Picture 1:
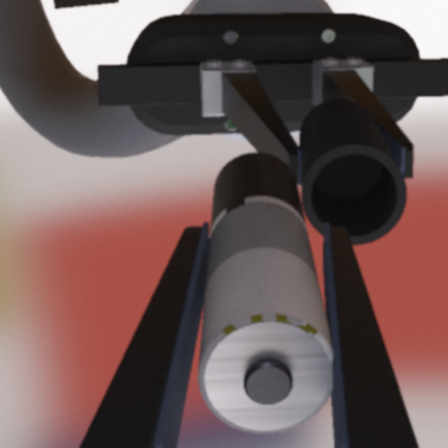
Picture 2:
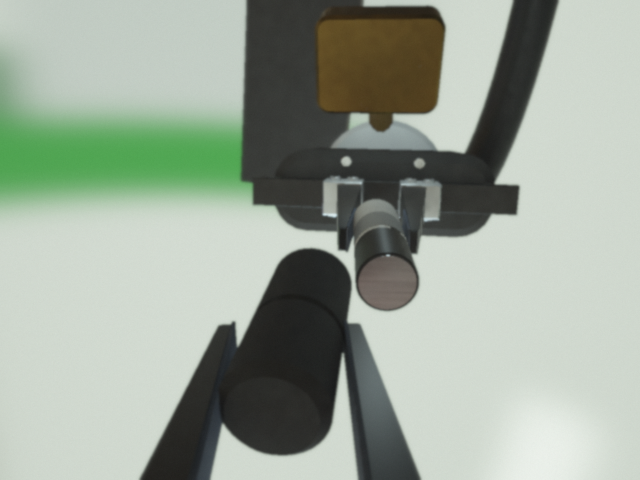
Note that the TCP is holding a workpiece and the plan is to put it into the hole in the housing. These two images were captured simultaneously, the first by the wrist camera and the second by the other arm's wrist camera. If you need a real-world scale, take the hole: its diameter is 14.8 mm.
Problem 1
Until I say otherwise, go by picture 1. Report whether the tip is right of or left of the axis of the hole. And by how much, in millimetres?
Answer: left, 16.7 mm
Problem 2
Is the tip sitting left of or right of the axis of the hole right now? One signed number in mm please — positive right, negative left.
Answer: -16.7
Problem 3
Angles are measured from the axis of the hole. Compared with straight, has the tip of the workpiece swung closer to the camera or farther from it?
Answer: closer
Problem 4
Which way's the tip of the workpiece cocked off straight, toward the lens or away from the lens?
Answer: Toward
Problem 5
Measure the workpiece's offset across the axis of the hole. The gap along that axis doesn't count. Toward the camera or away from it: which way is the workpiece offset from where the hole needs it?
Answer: Toward
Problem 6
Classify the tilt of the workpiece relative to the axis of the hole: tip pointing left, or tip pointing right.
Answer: left
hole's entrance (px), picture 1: (354, 195)
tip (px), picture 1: (255, 190)
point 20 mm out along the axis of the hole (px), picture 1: (366, 240)
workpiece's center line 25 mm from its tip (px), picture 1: (260, 260)
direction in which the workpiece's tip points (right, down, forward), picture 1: [-0.06, -0.27, 0.96]
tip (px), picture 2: (387, 283)
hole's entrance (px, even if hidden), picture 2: (312, 284)
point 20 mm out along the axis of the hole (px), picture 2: (322, 249)
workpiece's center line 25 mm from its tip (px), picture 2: (380, 246)
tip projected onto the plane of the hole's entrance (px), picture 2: (387, 284)
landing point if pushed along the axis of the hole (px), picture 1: (256, 189)
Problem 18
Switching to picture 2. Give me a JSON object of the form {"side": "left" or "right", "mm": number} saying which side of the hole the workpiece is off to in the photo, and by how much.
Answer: {"side": "right", "mm": 16.6}
